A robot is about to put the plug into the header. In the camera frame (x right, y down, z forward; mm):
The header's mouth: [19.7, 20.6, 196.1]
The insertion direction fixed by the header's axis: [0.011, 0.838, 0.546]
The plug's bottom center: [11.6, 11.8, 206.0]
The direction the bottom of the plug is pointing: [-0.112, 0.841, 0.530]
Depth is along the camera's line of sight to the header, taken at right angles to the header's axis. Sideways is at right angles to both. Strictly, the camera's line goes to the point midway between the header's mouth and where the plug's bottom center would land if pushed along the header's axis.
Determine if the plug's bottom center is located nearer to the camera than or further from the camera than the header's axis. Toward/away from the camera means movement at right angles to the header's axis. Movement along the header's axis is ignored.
Further
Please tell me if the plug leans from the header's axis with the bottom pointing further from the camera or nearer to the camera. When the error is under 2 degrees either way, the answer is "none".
none
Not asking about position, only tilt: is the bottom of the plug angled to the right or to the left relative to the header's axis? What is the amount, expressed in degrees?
Left, 7 degrees
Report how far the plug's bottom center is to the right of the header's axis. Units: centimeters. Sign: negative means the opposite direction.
-0.93
